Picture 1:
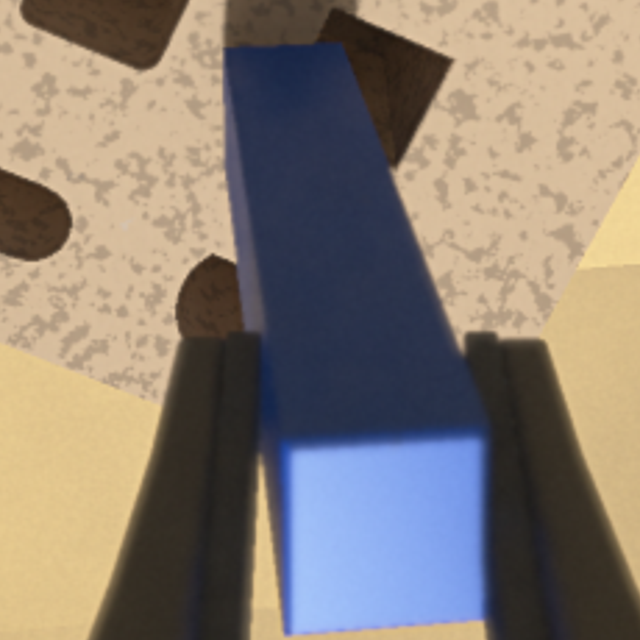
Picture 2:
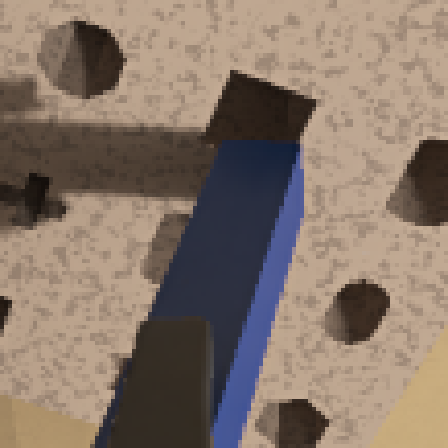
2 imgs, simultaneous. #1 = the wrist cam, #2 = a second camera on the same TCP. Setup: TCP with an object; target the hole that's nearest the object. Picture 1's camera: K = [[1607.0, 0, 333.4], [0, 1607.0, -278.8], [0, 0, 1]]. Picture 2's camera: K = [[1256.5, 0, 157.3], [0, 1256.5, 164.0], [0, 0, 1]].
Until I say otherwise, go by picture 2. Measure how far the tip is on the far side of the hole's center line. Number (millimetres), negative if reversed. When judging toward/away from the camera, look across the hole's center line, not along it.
8.3
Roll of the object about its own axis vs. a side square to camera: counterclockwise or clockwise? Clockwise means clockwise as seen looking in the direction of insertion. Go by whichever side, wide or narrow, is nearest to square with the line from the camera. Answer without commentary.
Counterclockwise
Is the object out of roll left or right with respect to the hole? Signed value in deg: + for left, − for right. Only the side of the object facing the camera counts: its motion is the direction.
25
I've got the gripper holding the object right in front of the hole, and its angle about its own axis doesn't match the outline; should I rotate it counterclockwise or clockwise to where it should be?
Rotate it 25° clockwise.
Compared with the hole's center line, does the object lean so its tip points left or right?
Right
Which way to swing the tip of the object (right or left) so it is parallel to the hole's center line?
Left
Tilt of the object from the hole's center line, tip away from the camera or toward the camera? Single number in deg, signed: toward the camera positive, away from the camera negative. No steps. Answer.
-4
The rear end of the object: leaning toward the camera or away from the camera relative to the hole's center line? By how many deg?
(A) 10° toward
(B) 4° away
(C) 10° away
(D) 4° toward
D
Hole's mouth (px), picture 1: (365, 90)
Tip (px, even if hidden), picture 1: (282, 100)
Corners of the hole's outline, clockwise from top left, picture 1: (333, 7), (454, 59), (396, 170), (276, 120)
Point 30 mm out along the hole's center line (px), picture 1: (380, 251)
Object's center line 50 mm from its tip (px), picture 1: (342, 347)
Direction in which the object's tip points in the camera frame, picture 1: [-0.12, -0.11, 0.99]
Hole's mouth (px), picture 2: (258, 122)
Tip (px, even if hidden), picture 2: (264, 174)
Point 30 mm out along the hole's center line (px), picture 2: (246, 243)
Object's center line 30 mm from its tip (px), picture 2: (226, 283)
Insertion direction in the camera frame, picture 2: [0.12, -0.55, 0.83]
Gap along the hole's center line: 1.3 mm
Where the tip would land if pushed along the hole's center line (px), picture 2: (265, 169)
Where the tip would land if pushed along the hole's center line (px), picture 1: (282, 95)
